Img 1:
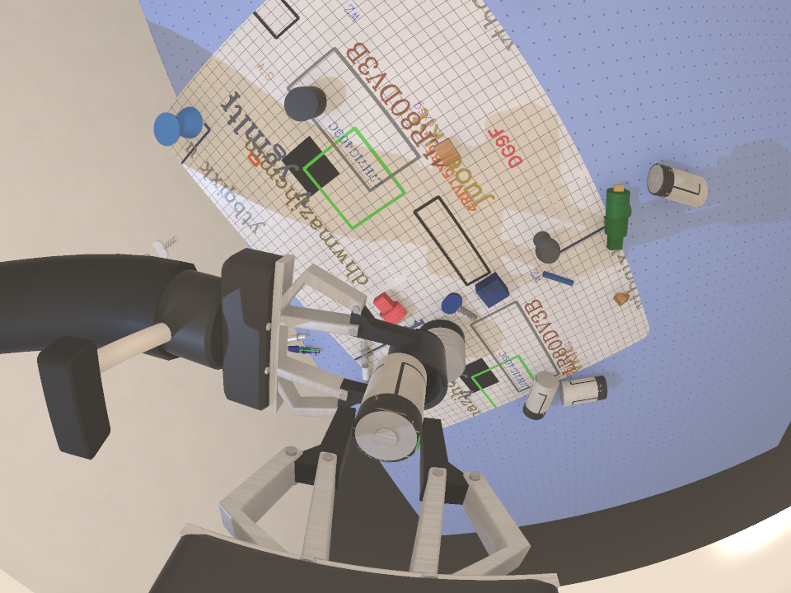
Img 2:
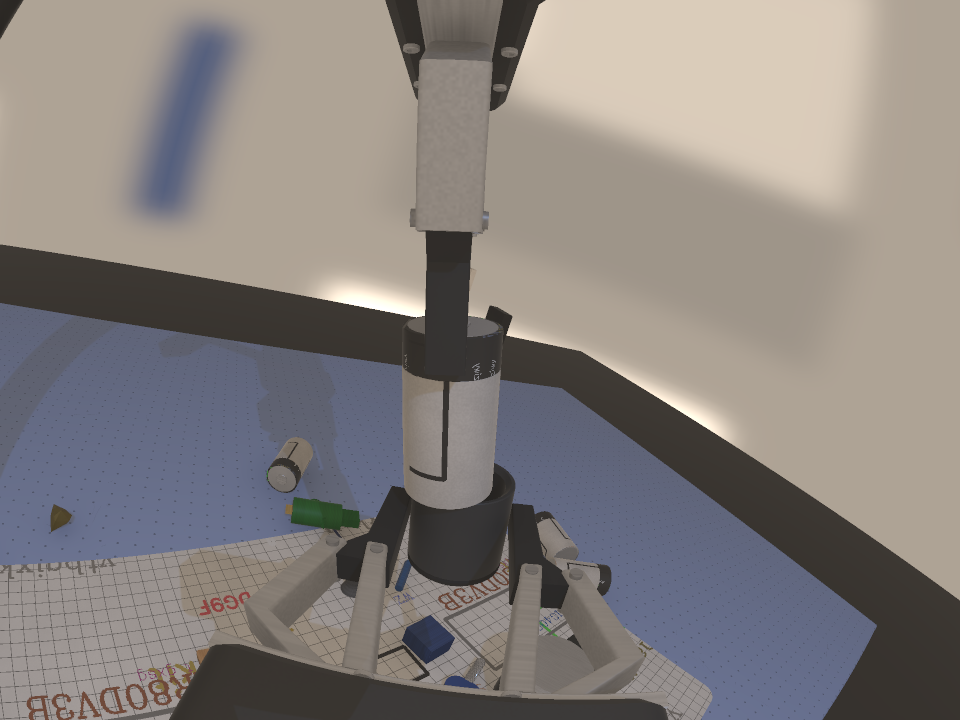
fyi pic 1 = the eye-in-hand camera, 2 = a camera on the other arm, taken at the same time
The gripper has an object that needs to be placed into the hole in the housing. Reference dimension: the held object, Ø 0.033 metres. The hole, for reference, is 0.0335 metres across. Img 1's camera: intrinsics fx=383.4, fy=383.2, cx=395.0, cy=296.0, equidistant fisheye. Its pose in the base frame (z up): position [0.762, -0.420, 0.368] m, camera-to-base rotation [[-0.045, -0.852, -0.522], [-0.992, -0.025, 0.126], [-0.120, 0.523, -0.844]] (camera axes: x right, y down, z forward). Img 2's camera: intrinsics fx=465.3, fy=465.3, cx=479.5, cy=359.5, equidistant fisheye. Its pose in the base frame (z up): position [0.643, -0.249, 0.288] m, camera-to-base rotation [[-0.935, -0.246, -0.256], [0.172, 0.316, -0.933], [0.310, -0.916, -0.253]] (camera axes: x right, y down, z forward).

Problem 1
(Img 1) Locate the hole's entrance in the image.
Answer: (415, 386)
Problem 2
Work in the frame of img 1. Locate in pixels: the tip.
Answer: (399, 376)
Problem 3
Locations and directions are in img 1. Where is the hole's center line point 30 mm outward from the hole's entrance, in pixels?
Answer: (414, 417)
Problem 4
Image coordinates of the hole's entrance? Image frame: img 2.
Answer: (465, 476)
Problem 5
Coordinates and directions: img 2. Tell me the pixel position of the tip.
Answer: (448, 484)
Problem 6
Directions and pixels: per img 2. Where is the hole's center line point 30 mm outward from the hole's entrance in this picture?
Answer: (475, 406)
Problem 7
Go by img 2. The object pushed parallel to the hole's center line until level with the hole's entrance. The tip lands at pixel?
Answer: (447, 488)
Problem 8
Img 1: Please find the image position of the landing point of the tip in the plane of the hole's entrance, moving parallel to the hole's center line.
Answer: (400, 375)
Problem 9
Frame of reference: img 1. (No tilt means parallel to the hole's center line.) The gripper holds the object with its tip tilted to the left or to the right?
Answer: The tip is tilted to the right.
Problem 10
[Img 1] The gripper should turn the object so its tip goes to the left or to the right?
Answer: So the tip goes to the left.
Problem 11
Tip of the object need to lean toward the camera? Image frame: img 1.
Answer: Yes
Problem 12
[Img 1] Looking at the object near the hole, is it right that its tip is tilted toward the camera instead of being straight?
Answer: No
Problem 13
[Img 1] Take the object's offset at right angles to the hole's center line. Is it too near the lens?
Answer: Yes
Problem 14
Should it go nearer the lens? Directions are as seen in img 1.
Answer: No
